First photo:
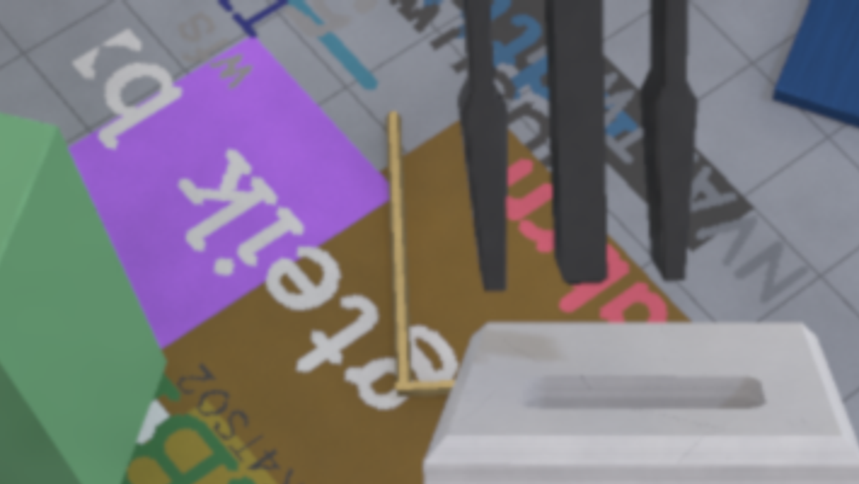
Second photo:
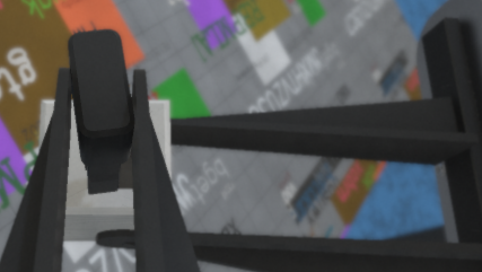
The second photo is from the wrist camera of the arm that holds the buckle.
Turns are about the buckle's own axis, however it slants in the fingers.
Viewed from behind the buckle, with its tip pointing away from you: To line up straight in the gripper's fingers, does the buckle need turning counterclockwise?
No
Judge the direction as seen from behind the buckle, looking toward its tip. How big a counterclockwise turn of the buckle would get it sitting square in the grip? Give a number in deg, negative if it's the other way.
-8.7
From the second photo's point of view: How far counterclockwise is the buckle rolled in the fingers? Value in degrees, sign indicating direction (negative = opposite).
8.7
